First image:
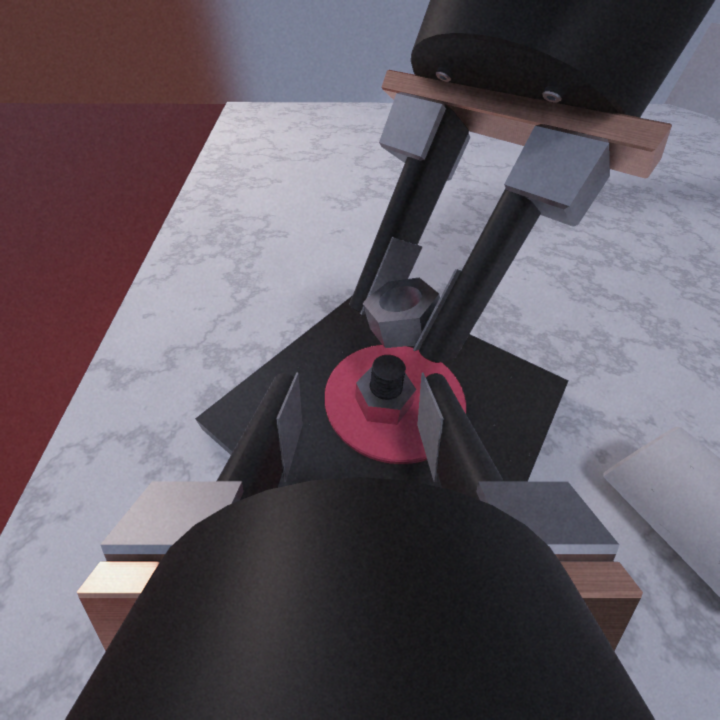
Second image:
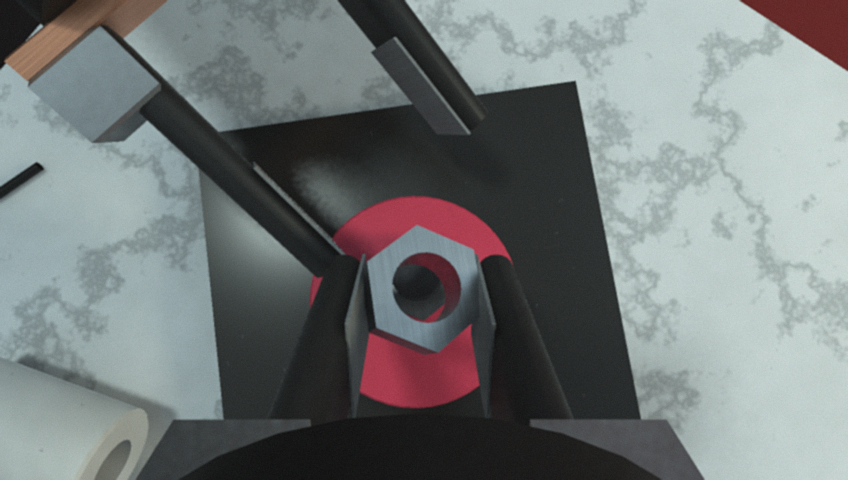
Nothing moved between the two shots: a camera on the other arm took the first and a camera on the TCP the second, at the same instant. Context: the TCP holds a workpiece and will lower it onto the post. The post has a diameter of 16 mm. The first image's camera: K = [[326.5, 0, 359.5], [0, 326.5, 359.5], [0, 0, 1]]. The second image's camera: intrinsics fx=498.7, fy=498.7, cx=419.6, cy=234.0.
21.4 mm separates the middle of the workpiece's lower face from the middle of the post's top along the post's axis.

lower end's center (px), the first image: (405, 325)
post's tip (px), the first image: (389, 366)
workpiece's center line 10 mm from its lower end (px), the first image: (401, 306)
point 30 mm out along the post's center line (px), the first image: (396, 315)
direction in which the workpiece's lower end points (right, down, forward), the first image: [0.24, 0.68, 0.69]
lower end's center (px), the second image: (414, 295)
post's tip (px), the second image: (416, 274)
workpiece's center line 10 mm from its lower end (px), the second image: (423, 289)
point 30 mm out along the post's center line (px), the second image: (415, 269)
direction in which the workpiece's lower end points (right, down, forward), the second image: [-0.23, 0.26, 0.94]
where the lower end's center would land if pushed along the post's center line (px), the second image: (415, 295)
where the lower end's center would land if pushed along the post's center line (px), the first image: (398, 359)
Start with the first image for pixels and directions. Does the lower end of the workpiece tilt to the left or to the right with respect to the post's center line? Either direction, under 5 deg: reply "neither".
right
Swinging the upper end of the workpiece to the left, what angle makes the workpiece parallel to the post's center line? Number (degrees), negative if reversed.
-16
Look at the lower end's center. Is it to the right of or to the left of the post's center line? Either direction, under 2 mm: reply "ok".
right
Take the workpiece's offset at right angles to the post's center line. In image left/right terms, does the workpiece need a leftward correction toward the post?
Yes
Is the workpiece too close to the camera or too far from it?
Too far
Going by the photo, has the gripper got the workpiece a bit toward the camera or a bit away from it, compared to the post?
A bit away from the camera, 4.9 mm.
